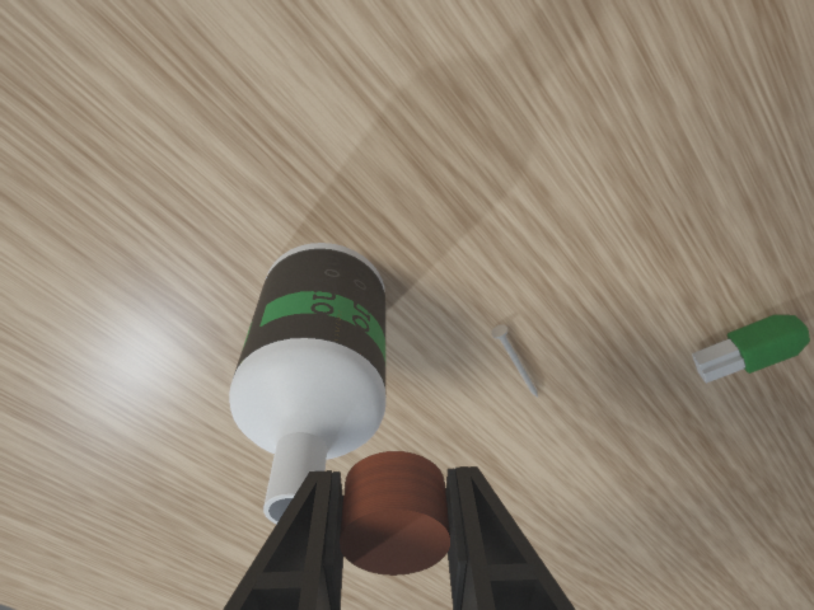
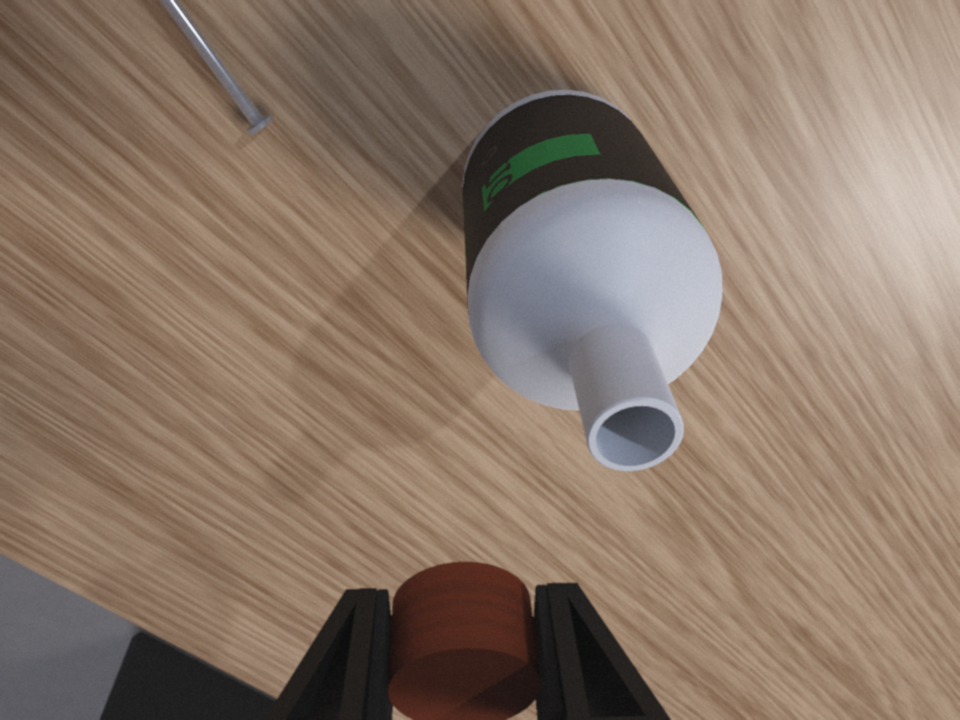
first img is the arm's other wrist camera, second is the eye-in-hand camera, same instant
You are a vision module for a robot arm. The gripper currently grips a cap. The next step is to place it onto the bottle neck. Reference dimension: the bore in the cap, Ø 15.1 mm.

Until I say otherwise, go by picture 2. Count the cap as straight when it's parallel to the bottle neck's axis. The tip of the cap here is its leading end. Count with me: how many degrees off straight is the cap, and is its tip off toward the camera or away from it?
3 degrees, toward the camera.
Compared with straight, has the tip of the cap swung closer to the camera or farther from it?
closer
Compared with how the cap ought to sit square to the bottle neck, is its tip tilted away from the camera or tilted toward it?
Toward it
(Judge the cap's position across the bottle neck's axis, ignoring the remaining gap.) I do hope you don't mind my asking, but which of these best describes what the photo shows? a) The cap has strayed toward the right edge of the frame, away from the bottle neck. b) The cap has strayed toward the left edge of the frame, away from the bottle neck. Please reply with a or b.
b
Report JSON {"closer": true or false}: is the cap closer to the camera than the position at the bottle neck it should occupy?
{"closer": false}
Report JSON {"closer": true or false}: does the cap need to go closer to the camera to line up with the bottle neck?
{"closer": true}
